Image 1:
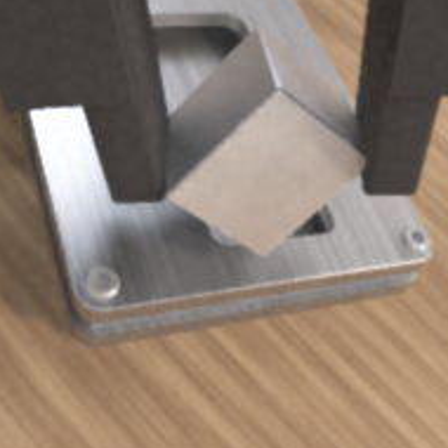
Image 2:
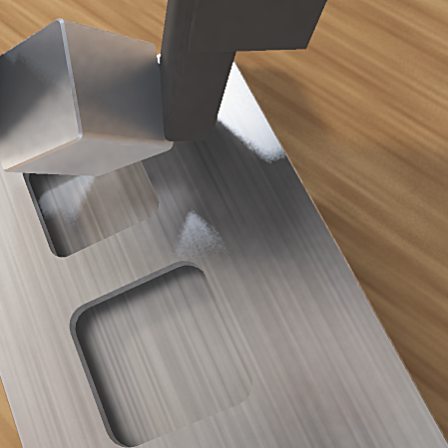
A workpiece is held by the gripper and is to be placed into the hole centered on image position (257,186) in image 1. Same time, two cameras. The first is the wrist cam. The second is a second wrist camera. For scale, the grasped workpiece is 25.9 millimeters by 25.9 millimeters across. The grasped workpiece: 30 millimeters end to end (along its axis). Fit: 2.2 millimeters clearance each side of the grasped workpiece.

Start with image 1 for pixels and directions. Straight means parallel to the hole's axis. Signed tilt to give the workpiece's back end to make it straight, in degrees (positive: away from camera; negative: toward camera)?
-21.7°

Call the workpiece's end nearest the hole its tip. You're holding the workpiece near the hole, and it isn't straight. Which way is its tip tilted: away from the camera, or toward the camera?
toward

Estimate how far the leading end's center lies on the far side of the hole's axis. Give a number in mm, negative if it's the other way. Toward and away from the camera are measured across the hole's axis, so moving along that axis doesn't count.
-16.4

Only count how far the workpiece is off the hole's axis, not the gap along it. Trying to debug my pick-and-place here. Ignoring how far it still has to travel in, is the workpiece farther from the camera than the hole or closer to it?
Closer

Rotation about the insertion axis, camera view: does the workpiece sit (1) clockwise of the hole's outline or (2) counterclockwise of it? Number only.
1

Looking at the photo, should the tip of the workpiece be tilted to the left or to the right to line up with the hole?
To the right.

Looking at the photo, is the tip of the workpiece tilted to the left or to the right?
To the left.

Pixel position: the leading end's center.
[210, 190]

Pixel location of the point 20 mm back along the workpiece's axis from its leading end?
[278, 125]

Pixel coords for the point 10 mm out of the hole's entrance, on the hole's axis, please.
[269, 157]

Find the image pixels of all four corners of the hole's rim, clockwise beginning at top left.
[176, 143], [292, 134], [340, 231], [216, 247]

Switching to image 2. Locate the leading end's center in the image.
[124, 112]

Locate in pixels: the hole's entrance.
[87, 186]

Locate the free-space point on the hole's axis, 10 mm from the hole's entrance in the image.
[75, 172]

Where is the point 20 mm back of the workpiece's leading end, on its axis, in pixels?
[64, 103]

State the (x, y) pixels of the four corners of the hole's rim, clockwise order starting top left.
[18, 164], [119, 113], [163, 210], [55, 262]

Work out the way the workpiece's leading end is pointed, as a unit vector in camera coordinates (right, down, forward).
[0.71, -0.03, 0.70]

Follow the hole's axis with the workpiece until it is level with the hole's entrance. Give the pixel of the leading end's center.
[134, 131]

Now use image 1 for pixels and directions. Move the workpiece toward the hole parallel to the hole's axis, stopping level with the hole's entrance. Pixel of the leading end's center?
[199, 223]
